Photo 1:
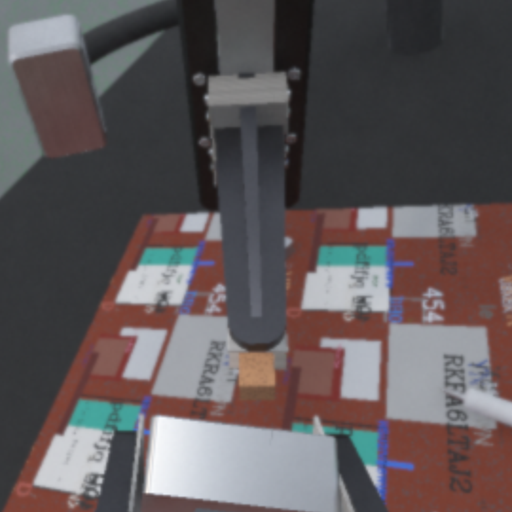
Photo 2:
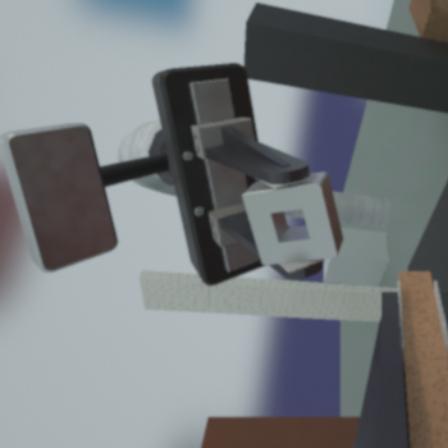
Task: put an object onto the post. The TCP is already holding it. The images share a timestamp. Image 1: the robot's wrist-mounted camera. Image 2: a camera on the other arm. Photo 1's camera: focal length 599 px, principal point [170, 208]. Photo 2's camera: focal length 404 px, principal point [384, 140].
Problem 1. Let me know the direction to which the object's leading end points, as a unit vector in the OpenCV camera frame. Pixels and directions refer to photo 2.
[-0.09, 0.28, -0.95]
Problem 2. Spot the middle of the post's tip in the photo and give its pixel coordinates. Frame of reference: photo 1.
[257, 393]
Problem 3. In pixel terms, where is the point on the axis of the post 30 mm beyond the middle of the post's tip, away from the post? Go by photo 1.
[261, 508]
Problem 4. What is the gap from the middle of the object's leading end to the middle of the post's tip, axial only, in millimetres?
31 mm
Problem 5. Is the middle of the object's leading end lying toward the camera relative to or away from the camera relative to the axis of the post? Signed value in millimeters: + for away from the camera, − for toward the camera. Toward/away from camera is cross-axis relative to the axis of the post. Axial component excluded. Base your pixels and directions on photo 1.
-46
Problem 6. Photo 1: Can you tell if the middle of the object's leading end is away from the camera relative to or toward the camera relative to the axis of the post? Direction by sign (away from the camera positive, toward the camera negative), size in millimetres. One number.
-46
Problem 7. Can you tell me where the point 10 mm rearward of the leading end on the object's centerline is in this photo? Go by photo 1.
[229, 504]
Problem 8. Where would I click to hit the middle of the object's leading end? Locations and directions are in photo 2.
[290, 226]
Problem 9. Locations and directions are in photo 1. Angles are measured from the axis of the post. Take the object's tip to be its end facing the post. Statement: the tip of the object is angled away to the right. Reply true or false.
true
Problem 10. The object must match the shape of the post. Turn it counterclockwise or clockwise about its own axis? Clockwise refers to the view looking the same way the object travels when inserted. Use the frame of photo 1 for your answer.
Counterclockwise
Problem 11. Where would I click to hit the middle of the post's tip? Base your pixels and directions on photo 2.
[414, 285]
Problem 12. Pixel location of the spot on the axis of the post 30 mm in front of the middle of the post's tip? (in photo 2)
[408, 240]
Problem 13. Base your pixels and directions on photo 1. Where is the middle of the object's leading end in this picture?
[231, 447]
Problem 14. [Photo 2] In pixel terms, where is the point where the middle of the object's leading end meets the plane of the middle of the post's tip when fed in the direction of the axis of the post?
[268, 268]
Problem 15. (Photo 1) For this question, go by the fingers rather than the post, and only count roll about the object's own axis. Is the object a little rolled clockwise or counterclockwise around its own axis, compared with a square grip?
Clockwise
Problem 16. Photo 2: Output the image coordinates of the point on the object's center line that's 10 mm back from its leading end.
[297, 214]
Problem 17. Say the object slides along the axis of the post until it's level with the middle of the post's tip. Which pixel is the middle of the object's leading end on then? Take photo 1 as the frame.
[230, 307]
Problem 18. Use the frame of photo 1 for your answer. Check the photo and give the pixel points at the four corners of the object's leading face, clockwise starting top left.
[151, 414], [339, 436], [295, 473], [147, 455]
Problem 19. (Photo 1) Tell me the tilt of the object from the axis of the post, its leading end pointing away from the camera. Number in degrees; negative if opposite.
-5
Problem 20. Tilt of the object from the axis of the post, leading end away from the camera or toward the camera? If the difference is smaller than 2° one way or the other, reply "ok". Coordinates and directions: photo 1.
Toward
